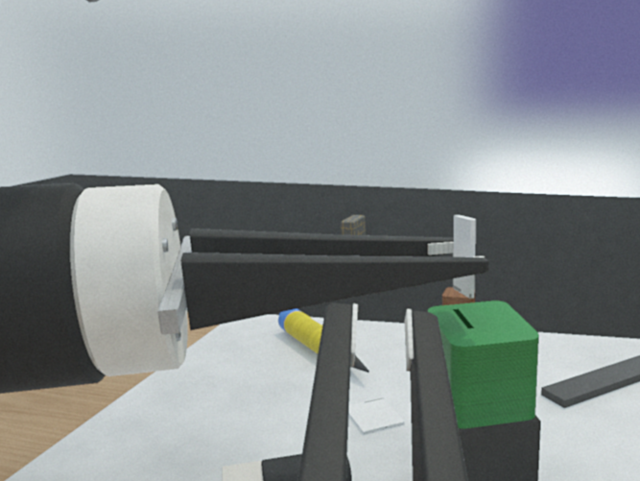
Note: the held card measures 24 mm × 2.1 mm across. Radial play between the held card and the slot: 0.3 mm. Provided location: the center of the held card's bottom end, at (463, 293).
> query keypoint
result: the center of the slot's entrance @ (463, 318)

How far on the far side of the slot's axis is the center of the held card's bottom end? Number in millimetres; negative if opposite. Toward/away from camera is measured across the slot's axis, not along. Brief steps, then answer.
Lower end at (463, 293), slot at (463, 318)
Gap along the axis ≈ 11.8 mm
Pushed straight in, it lands at (463, 319)
Its miss has a component of 0.9 px nearer to the camera
Scale that way ≈ 0.82 px/mm
Offset = 0.9 / 0.82 = 1.1 mm
So: -1.1
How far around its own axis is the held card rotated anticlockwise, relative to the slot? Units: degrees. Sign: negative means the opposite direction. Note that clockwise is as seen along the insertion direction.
1
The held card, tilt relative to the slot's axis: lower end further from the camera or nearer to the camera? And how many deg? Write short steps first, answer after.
If it were straight, the held card would be seen about 71° from end-on
It's seen about 80° from end-on
Its rear end leans 80 - 71 = 9° further from the camera, so its lower end points nearer to the camera
So: nearer, 9 degrees
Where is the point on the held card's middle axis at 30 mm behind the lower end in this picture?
(464, 222)
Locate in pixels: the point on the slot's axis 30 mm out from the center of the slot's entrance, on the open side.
(463, 250)
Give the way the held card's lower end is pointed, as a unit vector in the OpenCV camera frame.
[-0.01, 0.98, 0.20]
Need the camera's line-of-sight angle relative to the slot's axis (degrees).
69 degrees
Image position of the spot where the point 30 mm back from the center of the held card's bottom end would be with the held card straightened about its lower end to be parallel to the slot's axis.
(463, 223)
